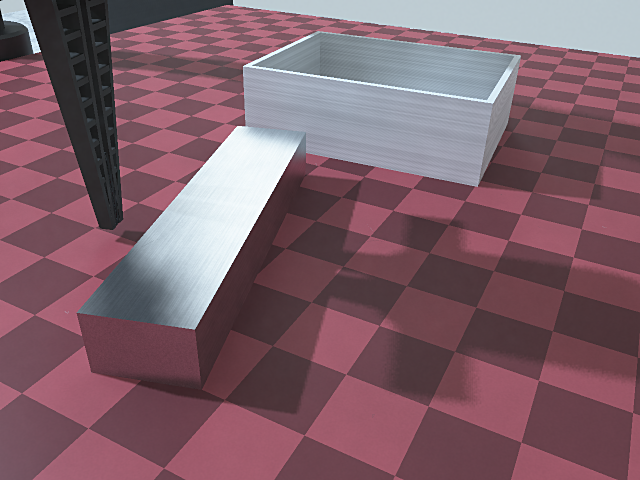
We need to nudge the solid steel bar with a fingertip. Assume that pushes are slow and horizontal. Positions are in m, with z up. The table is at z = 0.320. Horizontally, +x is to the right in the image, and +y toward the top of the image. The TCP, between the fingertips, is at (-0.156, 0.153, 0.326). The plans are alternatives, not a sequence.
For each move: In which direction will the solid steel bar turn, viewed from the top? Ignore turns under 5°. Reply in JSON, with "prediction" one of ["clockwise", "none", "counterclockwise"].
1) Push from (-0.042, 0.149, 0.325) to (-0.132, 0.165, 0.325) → {"prediction": "counterclockwise"}
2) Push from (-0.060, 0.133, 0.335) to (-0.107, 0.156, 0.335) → {"prediction": "counterclockwise"}
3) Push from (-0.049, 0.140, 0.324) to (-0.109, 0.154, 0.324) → {"prediction": "counterclockwise"}
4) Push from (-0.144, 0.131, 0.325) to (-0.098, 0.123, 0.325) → {"prediction": "counterclockwise"}
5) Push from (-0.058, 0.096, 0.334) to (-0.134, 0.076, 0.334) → {"prediction": "clockwise"}
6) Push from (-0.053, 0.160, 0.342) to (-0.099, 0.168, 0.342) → {"prediction": "counterclockwise"}
